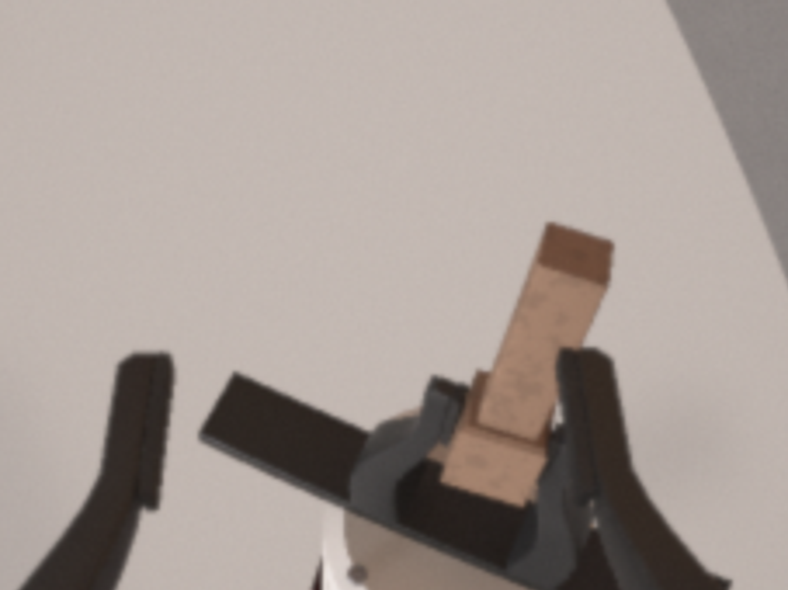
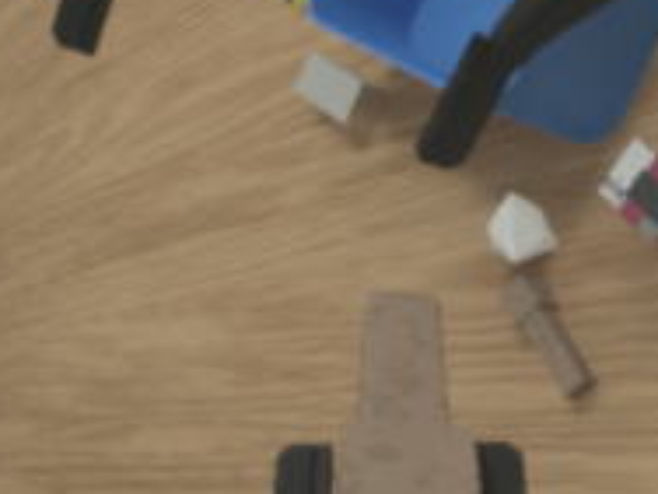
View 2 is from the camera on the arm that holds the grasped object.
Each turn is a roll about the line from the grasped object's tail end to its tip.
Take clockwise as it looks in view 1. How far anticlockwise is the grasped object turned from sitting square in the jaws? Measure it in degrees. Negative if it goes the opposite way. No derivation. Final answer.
8
